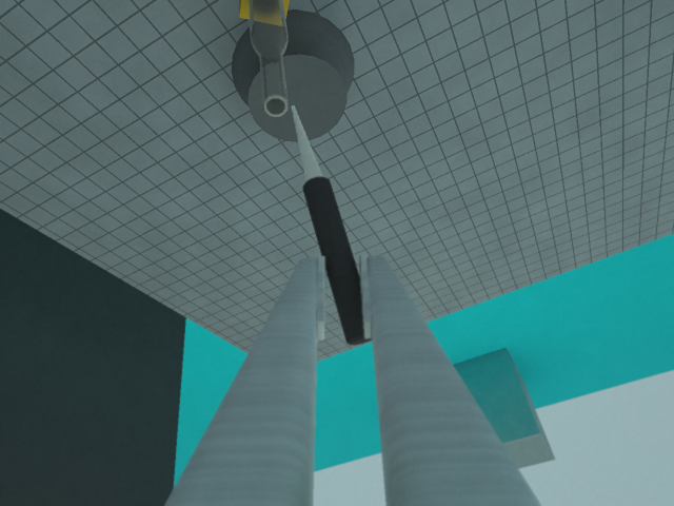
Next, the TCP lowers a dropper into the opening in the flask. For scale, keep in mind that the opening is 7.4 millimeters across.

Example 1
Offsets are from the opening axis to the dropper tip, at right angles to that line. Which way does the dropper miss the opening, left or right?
right
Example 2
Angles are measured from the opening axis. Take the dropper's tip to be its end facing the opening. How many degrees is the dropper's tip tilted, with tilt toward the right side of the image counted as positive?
-8°
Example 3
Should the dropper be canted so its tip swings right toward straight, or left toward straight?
Right
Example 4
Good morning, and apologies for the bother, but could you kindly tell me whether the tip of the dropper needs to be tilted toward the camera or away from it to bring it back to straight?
Away
